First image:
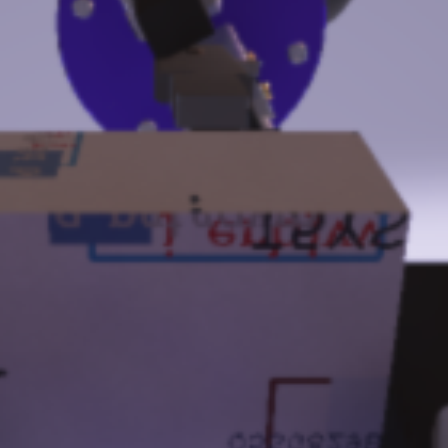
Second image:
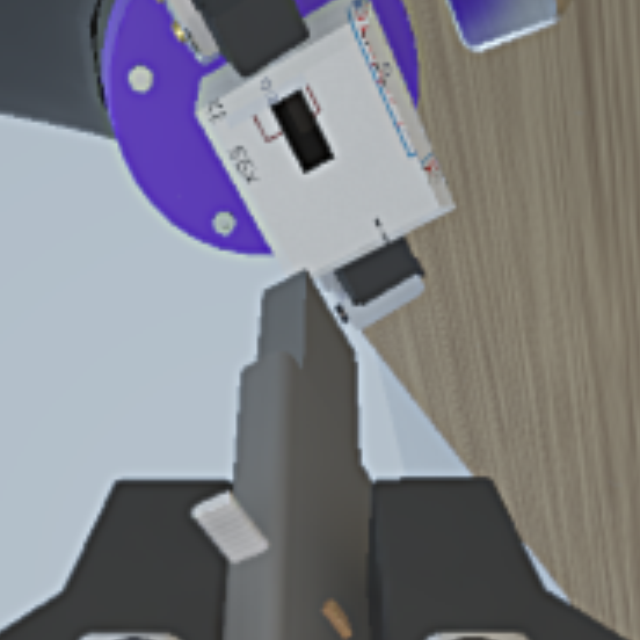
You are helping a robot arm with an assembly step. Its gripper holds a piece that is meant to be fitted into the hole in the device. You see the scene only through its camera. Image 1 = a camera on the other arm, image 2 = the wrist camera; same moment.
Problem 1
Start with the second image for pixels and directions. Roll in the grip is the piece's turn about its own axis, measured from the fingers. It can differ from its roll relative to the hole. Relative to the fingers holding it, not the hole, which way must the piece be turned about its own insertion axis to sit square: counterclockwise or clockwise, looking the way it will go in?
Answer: Clockwise
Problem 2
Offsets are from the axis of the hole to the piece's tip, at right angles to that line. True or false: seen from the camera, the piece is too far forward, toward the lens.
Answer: True
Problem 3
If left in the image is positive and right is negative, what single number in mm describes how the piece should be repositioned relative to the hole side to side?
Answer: -1 mm
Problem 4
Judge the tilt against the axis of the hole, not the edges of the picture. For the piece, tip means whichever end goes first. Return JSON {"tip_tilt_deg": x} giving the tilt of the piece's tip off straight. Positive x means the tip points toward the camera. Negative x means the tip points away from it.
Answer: {"tip_tilt_deg": 3}
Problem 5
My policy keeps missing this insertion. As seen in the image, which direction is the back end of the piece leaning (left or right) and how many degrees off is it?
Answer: Left, 3 degrees
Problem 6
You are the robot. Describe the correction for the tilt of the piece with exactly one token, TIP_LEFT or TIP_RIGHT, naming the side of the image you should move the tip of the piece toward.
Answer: TIP_LEFT
